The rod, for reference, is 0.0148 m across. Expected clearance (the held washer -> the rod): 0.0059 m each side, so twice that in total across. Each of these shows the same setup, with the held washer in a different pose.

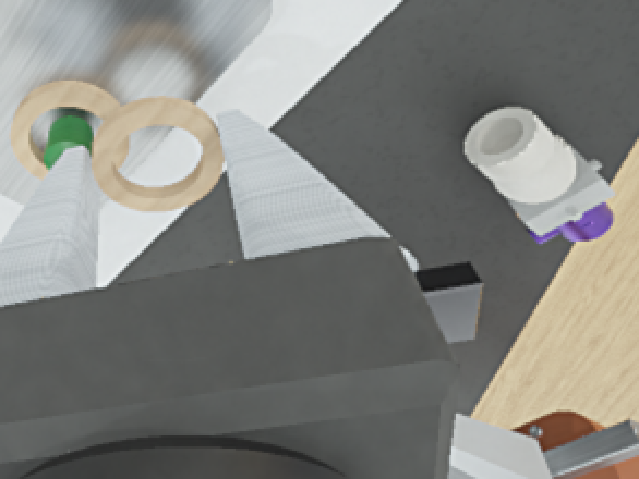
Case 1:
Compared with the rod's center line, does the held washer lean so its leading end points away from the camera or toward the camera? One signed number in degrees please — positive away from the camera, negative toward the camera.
1
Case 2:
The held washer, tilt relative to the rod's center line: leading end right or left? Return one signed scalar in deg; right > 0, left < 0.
-2
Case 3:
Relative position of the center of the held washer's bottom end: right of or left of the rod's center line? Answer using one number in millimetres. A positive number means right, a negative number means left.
26.5
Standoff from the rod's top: 0.9 mm

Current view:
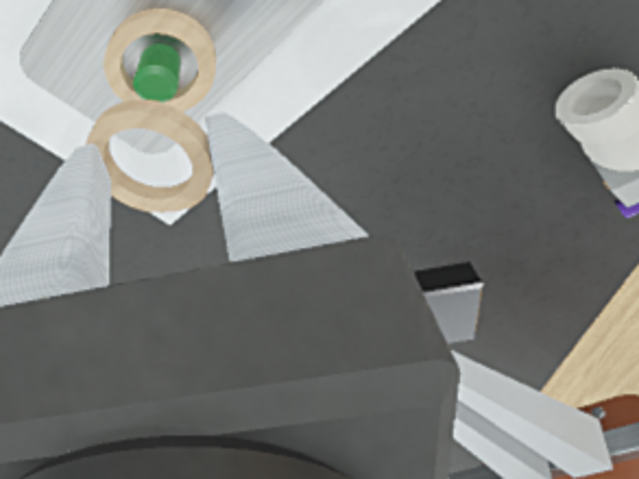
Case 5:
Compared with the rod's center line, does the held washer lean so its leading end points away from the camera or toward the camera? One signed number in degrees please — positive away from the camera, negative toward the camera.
-3
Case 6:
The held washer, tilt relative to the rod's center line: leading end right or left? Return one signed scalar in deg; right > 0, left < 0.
8
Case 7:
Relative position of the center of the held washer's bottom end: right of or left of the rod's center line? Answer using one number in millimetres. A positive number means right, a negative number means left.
3.3
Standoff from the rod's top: 27.8 mm

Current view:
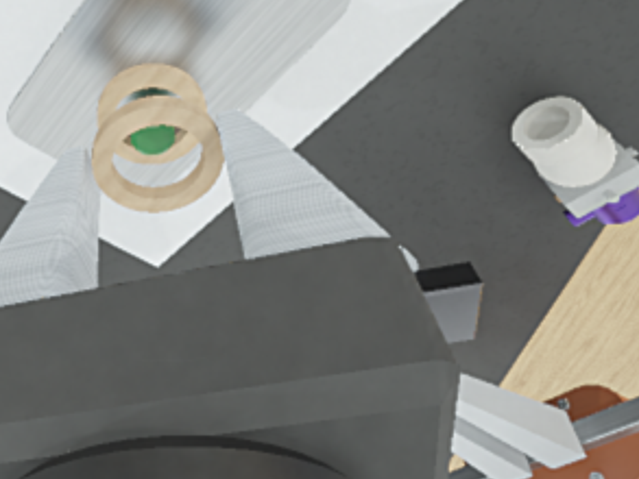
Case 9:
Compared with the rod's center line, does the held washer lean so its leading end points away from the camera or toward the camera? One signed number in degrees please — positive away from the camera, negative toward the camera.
1
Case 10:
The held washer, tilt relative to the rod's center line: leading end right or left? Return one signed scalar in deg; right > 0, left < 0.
-3
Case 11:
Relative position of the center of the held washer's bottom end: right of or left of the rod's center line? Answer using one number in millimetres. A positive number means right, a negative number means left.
0.9
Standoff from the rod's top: 17.8 mm

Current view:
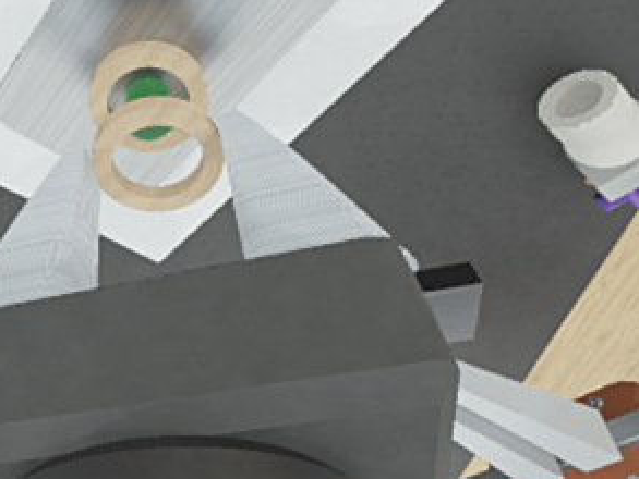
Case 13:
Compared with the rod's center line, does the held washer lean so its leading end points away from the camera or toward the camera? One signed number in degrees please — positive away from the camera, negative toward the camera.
0
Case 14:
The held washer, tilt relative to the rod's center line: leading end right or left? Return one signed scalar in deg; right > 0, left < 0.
0
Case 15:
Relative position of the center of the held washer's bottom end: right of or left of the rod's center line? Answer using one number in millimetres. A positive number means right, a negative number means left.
1.8
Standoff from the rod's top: 9.1 mm

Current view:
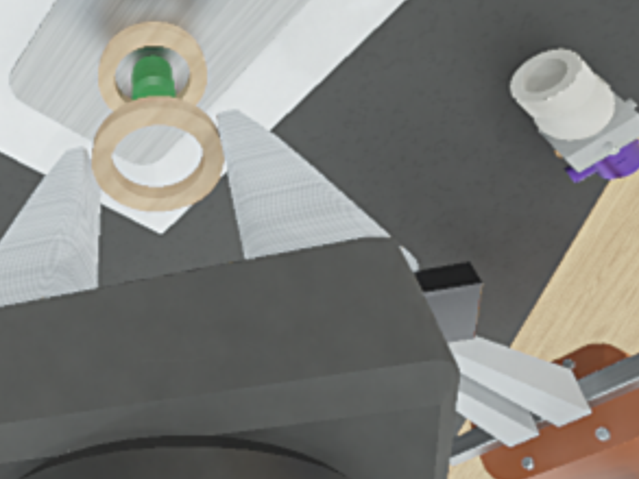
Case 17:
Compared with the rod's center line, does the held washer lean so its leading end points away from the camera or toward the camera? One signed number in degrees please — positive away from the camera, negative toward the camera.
0
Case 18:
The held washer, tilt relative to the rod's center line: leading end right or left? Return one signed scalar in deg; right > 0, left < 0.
0
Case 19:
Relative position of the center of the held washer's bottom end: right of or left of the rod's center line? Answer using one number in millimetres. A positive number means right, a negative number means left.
0.0
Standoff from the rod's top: 29.5 mm

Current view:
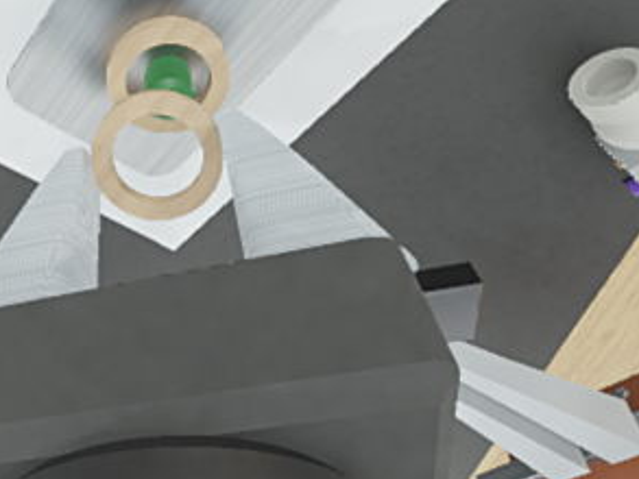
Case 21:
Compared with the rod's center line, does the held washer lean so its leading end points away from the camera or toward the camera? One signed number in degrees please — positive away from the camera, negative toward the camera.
20
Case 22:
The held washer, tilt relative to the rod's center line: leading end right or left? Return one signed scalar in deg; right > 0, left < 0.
4
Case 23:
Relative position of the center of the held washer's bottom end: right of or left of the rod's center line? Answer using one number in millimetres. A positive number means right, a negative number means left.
-5.0
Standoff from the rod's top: 9.3 mm

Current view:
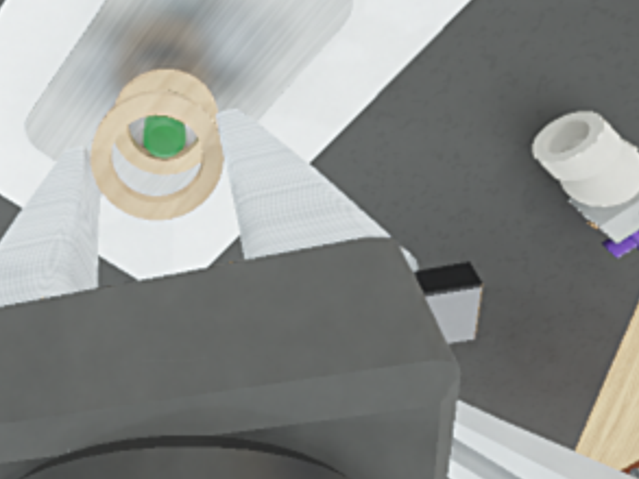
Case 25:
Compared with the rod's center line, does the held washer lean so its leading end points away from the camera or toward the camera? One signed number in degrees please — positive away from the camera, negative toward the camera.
6
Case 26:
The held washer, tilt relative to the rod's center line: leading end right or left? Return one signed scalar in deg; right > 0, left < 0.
-1
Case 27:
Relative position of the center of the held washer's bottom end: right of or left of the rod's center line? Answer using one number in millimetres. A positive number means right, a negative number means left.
-2.2
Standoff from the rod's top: 23.9 mm

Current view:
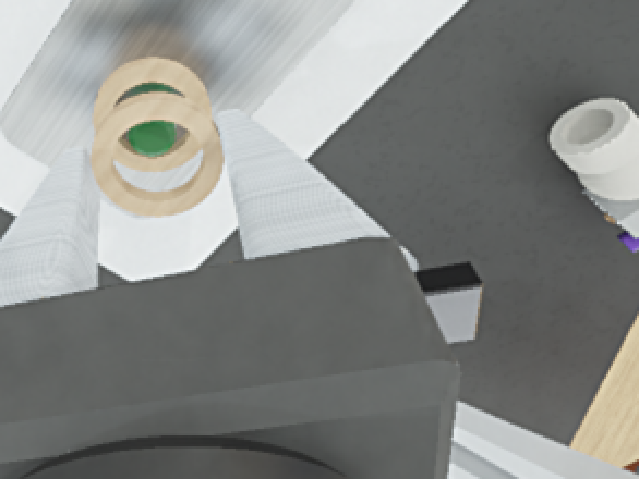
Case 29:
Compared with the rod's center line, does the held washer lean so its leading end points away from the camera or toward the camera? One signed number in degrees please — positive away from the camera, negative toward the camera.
0
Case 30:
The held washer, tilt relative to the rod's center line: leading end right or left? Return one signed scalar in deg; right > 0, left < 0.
0
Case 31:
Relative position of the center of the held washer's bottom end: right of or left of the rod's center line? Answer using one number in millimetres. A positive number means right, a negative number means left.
1.6
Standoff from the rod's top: 6.8 mm
